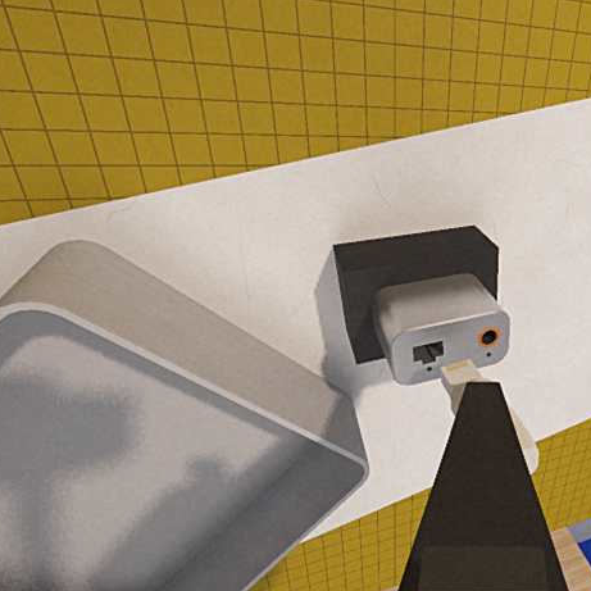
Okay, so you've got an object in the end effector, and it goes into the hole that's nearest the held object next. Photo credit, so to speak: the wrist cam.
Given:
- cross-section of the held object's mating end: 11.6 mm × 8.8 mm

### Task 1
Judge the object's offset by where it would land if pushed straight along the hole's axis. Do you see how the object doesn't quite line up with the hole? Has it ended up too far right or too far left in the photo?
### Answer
It's ended up too far right.

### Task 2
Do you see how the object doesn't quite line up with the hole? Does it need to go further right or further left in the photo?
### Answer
It needs to go further left.

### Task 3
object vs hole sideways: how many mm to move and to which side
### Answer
5.4 mm, left
